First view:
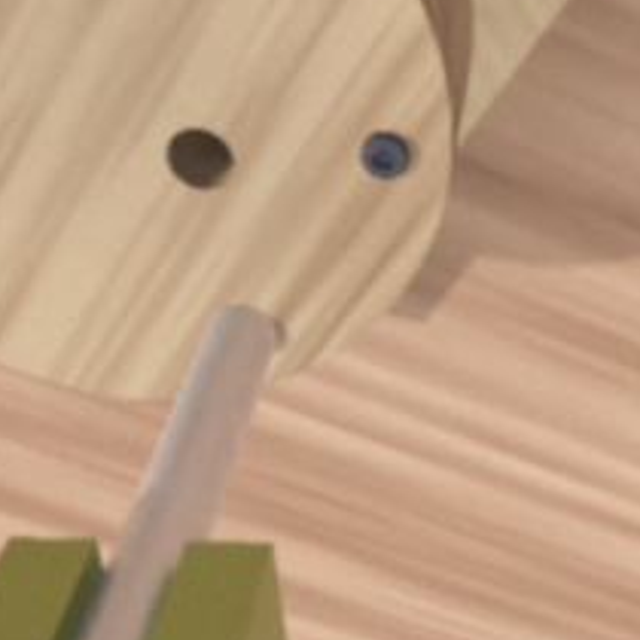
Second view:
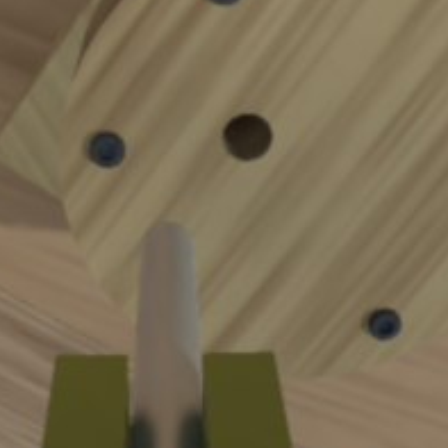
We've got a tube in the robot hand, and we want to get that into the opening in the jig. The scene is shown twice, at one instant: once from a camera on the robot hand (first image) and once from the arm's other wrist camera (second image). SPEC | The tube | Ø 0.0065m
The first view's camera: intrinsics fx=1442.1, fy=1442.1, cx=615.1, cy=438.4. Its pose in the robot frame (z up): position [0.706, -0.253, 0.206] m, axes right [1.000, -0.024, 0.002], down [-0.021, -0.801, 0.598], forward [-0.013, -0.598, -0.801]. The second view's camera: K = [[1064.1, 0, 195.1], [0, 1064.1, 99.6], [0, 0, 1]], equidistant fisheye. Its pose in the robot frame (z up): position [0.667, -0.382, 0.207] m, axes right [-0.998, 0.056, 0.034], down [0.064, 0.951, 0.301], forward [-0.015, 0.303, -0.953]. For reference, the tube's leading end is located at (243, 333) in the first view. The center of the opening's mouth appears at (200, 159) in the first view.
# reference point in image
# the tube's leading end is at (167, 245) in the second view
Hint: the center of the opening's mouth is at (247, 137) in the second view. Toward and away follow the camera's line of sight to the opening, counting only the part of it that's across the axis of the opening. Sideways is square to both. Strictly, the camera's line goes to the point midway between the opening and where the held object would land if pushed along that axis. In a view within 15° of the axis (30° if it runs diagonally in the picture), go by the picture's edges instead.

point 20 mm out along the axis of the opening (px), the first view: (156, 243)
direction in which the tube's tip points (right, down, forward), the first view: [-0.01, -0.58, 0.82]
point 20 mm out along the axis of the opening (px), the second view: (259, 186)
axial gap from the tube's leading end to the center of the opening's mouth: 37.5 mm
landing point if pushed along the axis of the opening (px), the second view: (165, 140)
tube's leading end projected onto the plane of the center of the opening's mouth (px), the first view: (309, 159)
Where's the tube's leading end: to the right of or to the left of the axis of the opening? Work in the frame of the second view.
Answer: left
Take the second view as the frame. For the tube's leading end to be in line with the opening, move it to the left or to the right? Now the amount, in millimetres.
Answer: right, 12.6 mm
